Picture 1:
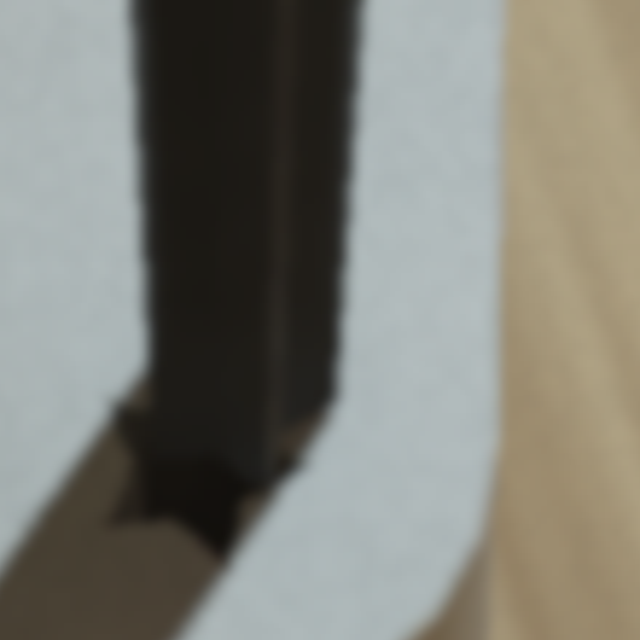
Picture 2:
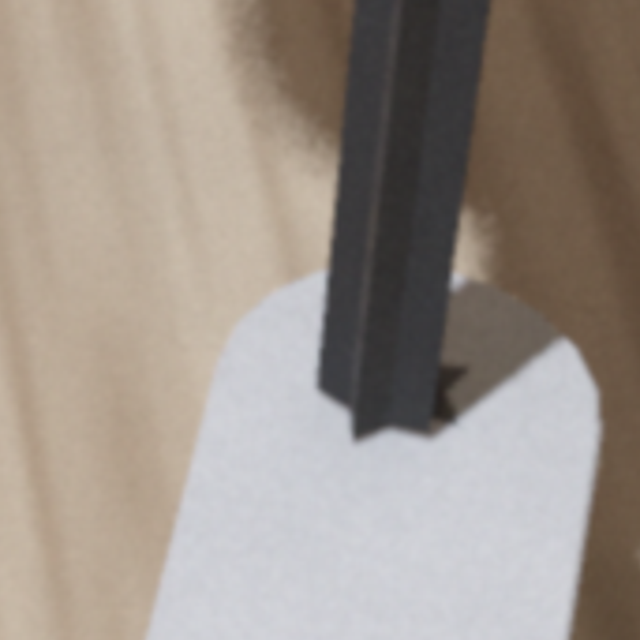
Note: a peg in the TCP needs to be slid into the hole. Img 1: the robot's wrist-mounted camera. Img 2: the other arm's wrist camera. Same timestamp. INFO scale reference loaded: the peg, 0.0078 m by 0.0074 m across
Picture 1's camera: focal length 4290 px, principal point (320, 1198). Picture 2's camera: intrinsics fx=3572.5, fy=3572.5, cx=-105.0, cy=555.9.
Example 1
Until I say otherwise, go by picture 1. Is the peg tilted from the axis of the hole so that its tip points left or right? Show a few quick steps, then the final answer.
Tip at (235, 407)
30 mm back along its center line: (236, 61)
If it were straight, that would be at (195, 64)
The difference has a component of 41.2 px right
At about 30.63 px/mm, that's 41.2 / 30.63 = 1.3 mm
Its tail end leans asin(1.3 / 30) = 2° that way, so its tip points left
Final answer: left
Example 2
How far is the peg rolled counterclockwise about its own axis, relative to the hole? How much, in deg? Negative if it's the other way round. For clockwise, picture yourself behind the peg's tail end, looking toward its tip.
1
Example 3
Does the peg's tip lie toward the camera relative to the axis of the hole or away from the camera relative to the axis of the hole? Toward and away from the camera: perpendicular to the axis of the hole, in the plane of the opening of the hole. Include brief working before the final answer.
Picture 1: tip at (235, 407), hole at (196, 464)
Picture 2: tip at (380, 402), hole at (408, 384)
Let g be the gap along the axis, d the offset away from picture 1's camera, and s the offset to the right in picture 1
s ≈ 1.8 mm
In picture 1 it looks 2.0 mm out along the axis: 0.36 g + 0.93 d - 0.01 s = 2.0
In picture 2 it looks -1.4 mm out along the axis: 0.69 g - 0.72 d - 0.1 s = -1.4
Solving: g = 0.4 mm, d = 2.0 mm
Final answer: away
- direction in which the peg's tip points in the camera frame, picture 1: [-0.02, 0.20, 0.98]
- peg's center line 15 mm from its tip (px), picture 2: (401, 229)
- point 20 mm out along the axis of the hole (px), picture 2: (454, 150)
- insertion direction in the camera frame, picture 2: [-0.02, 0.64, 0.77]
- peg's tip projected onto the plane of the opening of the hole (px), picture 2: (379, 405)
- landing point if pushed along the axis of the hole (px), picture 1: (235, 410)
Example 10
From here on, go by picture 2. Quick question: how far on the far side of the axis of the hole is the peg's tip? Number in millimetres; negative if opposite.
-2.3
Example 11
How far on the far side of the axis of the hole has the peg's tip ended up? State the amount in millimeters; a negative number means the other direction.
-2.3
